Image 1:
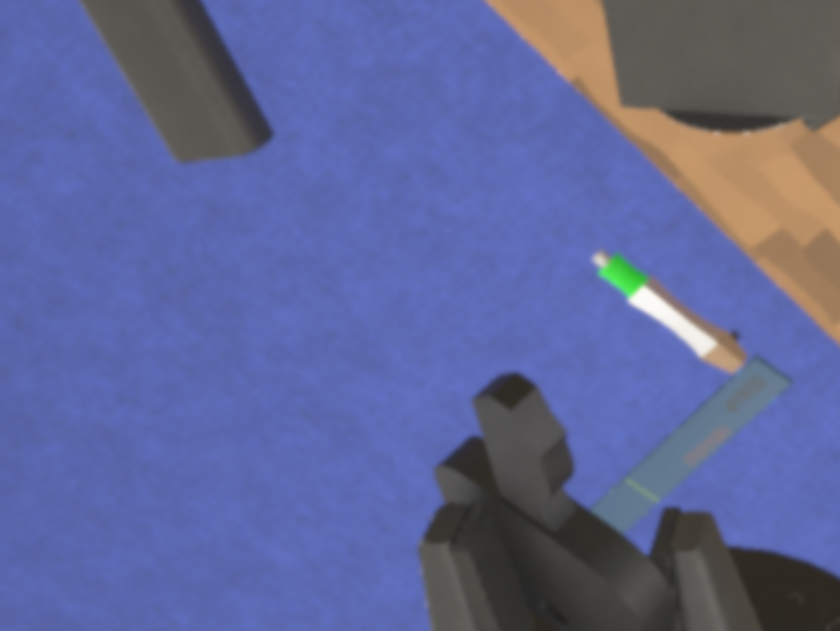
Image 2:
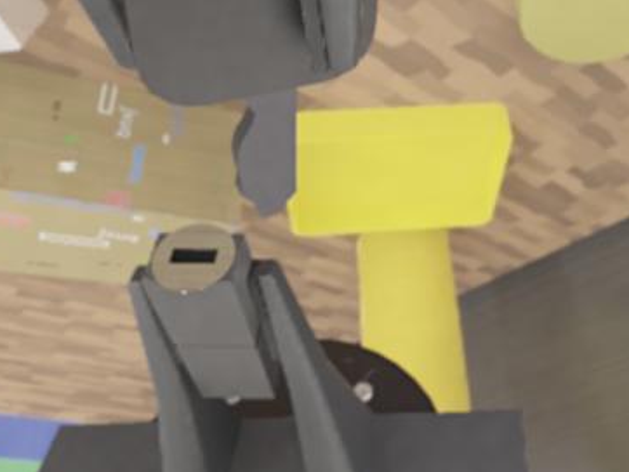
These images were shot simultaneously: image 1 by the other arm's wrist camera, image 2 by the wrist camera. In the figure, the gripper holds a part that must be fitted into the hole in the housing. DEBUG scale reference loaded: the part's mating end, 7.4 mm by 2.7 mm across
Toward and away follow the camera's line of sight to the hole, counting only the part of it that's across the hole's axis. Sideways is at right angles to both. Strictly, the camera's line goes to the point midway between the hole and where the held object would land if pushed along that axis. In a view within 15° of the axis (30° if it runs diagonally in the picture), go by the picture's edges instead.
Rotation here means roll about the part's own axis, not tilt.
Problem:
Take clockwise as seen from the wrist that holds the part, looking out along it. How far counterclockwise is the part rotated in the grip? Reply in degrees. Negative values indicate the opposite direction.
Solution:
28.6

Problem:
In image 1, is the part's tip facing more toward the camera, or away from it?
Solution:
Toward

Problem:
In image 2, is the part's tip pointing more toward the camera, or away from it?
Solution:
Away
